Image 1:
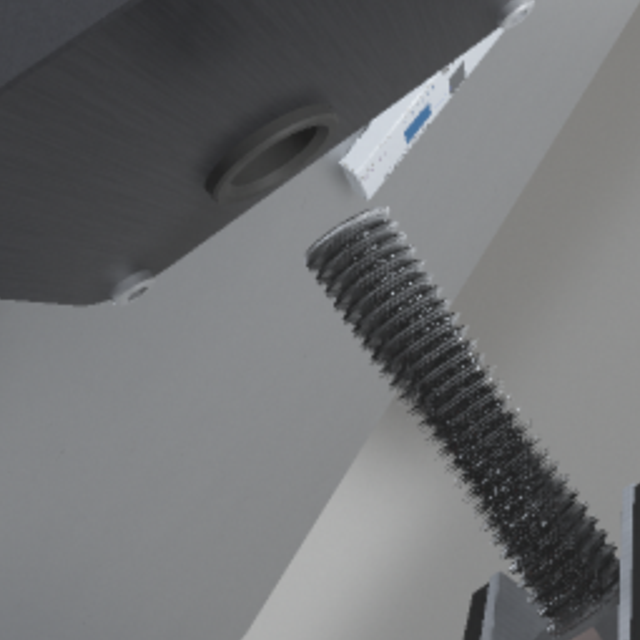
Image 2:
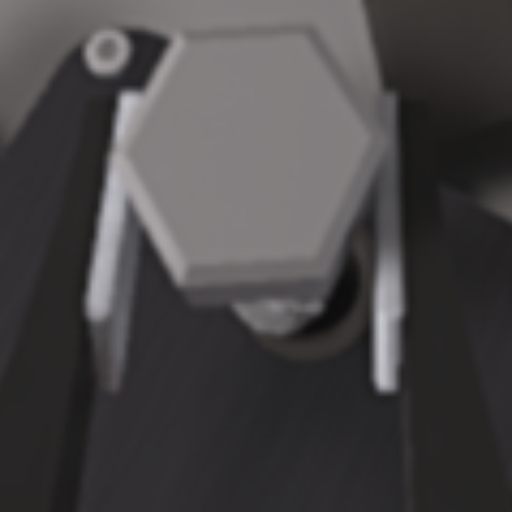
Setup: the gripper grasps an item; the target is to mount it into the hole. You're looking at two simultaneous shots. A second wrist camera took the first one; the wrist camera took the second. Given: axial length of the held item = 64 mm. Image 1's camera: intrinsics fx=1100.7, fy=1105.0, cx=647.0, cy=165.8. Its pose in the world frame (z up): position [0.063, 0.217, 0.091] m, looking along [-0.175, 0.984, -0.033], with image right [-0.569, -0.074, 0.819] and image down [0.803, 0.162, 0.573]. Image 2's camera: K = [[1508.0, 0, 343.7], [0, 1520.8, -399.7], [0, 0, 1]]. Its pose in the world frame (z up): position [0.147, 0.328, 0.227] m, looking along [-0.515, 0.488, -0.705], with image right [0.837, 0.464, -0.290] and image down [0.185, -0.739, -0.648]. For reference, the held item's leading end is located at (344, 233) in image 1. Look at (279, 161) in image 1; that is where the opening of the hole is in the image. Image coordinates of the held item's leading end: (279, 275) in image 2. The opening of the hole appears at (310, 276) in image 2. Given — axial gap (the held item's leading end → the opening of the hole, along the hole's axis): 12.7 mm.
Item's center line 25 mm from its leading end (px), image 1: (461, 406)
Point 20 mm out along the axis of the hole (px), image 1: (375, 289)
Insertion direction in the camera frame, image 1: [-0.62, -0.78, 0.08]
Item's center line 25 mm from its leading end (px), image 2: (269, 236)
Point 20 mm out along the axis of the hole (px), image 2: (300, 240)
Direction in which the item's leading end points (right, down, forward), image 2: [0.00, 0.53, 0.85]
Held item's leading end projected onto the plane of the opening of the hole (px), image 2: (286, 297)
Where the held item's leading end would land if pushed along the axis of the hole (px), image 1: (282, 149)
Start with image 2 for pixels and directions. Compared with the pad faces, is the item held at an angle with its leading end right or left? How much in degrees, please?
0°
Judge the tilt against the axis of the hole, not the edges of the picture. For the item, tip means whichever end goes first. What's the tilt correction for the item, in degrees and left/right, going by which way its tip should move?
2° right
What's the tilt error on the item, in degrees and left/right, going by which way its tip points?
2° left
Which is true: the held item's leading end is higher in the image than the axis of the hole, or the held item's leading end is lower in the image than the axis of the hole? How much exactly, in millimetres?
2.2 mm lower
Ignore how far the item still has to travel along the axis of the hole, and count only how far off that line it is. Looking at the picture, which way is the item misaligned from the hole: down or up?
Down
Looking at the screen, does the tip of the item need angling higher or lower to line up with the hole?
Lower
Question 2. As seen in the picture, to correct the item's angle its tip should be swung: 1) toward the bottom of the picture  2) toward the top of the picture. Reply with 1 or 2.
1
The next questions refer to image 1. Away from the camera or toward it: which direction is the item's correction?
Away from the camera.
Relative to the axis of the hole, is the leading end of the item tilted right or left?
Right
